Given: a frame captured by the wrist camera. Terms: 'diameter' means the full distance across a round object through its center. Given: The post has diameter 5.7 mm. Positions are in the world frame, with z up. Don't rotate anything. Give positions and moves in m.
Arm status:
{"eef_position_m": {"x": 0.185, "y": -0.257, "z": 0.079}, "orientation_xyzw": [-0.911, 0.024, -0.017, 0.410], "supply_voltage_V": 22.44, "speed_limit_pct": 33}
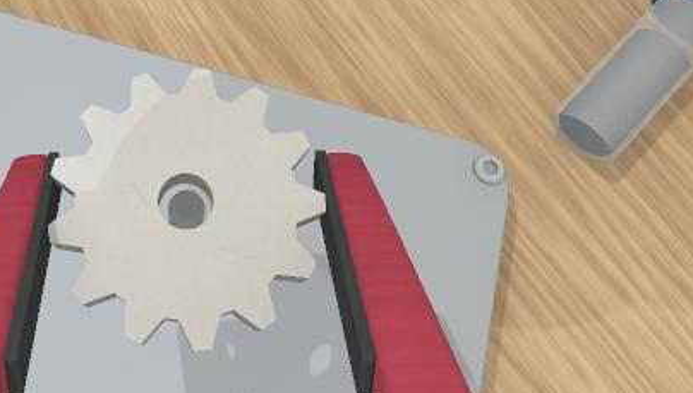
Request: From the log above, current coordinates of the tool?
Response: {"x": 0.185, "y": -0.257, "z": 0.079}

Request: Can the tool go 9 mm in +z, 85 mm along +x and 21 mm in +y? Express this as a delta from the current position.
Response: {"x": 0.085, "y": 0.021, "z": 0.009}
